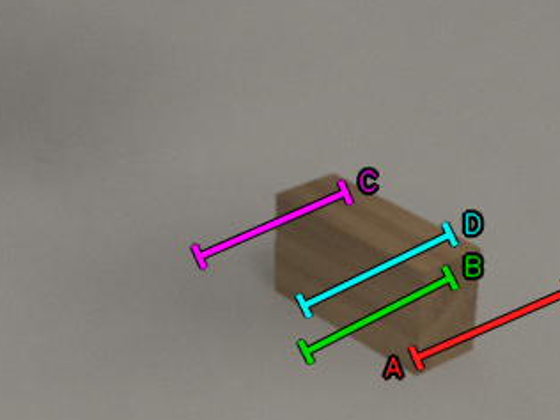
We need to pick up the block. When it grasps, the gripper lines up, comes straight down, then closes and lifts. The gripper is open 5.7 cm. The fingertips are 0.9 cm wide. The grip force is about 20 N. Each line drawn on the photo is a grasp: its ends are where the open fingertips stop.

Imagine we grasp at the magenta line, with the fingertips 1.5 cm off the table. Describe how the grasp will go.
The fingers miss it, and close on air.
